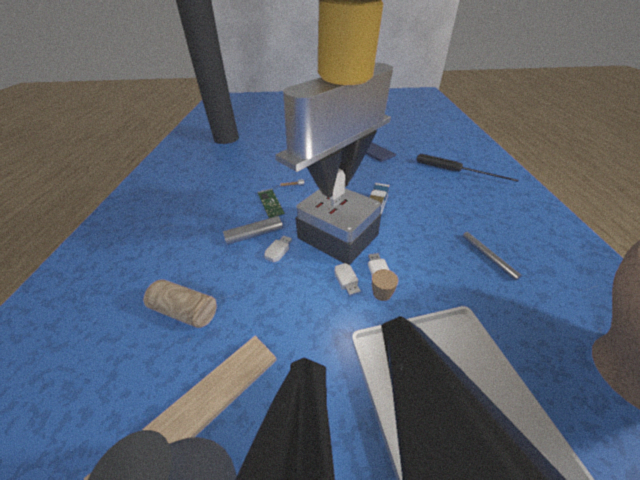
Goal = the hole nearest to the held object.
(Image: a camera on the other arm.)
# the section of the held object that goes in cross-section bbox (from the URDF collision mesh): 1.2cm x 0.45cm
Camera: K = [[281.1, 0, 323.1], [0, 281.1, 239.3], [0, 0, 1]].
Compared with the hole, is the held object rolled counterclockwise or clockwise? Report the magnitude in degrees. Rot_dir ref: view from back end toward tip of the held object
Unclear from this view: somewhere between 29.0 deg clockwise and 7.0 deg counterclockwise. I'd look again from closer, or from another side.
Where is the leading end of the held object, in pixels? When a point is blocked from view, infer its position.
(336, 204)
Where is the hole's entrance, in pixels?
(333, 211)
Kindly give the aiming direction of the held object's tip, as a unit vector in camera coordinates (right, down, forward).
[0.03, 0.73, 0.68]
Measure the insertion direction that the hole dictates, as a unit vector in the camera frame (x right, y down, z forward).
[0.02, 0.73, 0.68]
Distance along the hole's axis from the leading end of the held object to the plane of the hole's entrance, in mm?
8 mm
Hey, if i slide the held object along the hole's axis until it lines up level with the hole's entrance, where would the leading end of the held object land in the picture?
(336, 210)
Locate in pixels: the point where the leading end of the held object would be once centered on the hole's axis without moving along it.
(333, 205)
